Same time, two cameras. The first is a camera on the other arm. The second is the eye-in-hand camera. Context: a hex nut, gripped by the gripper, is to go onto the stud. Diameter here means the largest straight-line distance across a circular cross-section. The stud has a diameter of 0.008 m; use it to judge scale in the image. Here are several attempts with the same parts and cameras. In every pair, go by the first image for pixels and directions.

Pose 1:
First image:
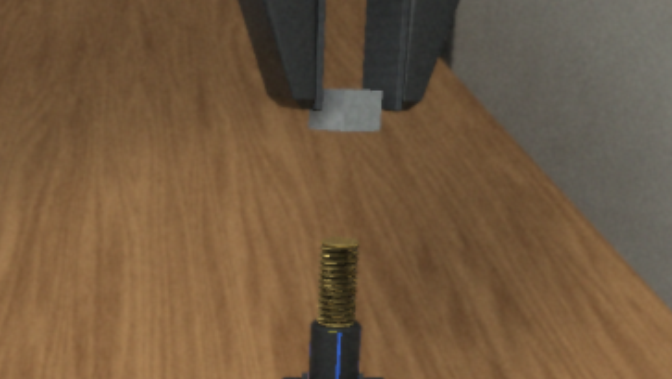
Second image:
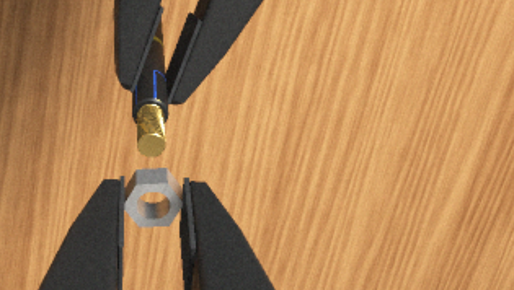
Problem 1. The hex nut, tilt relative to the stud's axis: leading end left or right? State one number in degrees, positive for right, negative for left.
0

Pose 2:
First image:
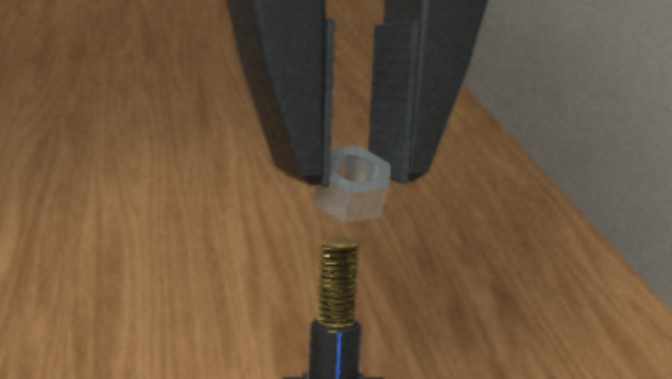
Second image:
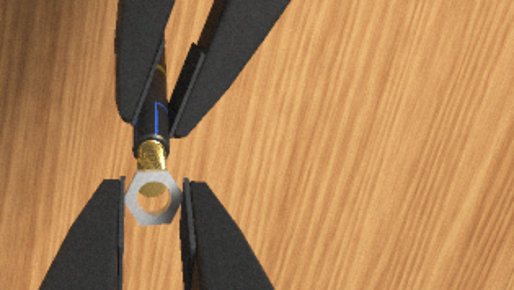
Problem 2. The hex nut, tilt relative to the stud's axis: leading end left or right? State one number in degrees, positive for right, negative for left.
-9

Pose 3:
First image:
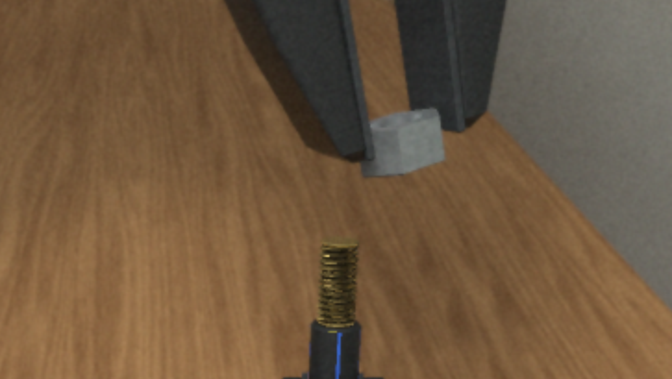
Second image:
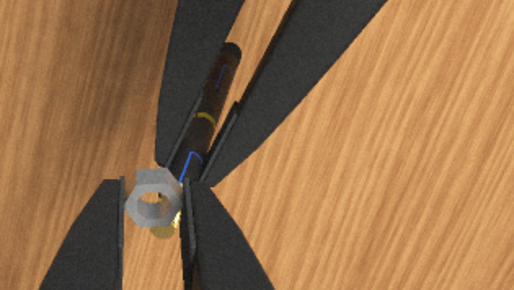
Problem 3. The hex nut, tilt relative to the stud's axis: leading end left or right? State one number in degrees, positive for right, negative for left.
14

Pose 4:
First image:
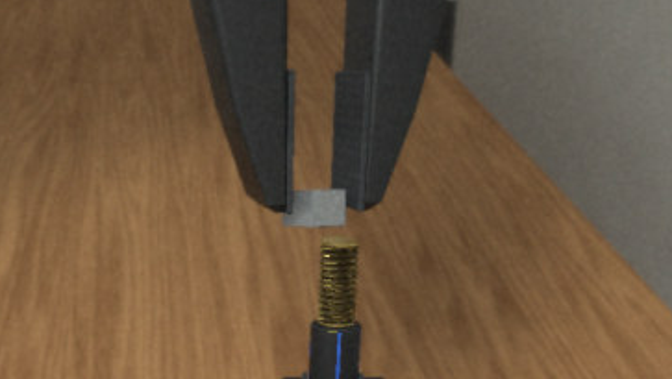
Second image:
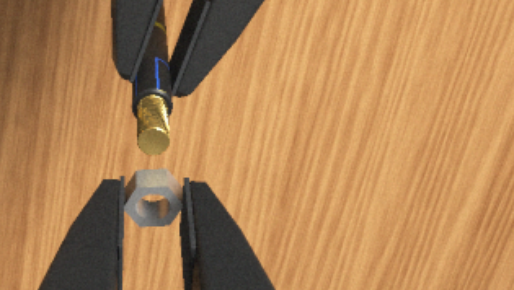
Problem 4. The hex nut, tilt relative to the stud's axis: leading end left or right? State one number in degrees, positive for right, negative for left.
2

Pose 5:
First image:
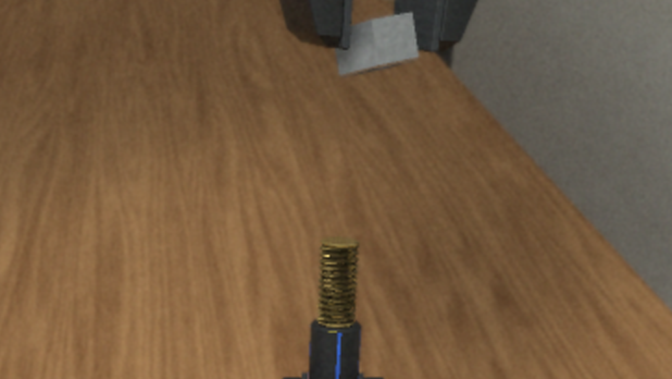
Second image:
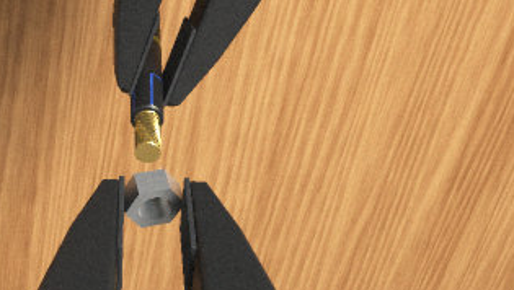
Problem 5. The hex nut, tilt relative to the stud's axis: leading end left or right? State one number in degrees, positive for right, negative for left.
13
